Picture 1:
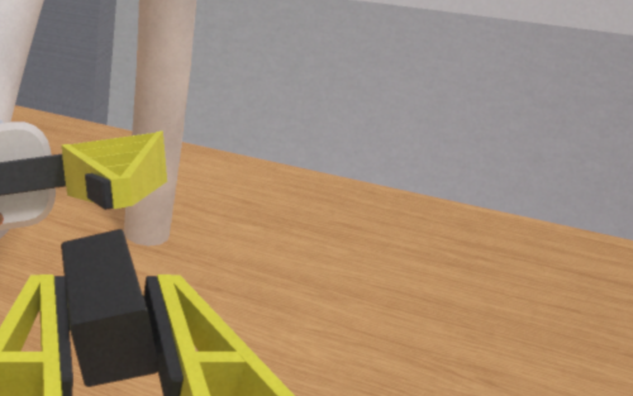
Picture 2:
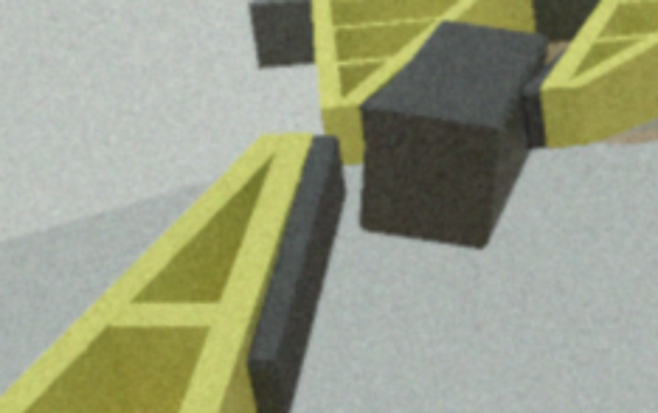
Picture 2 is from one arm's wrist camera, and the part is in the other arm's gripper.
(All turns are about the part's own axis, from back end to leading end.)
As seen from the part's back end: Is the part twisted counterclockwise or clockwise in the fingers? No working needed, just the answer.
Counterclockwise
